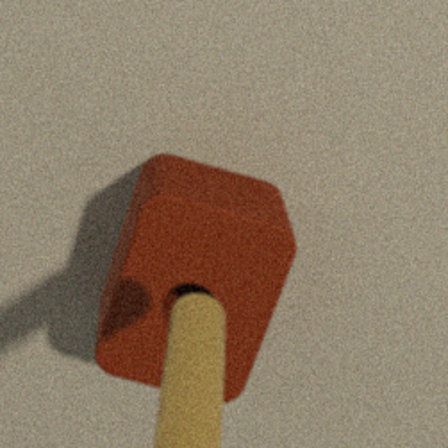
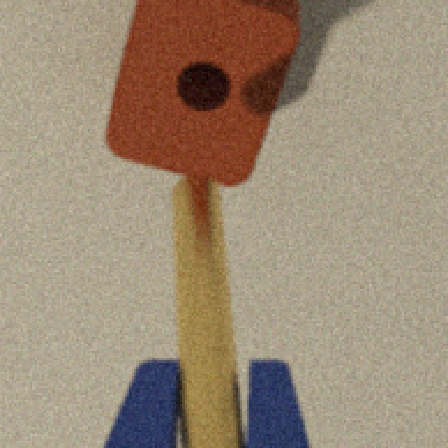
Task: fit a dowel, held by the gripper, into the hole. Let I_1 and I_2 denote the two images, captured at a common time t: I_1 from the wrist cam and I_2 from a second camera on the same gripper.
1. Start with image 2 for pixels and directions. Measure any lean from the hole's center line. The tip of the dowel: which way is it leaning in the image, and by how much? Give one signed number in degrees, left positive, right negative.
4.7°
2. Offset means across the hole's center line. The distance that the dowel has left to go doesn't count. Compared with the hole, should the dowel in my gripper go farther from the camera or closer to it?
It should go closer to the camera.
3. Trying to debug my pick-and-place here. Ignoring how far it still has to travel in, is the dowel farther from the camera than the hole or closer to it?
Farther
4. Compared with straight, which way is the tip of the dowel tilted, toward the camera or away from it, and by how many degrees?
Away from the camera, 3.1°
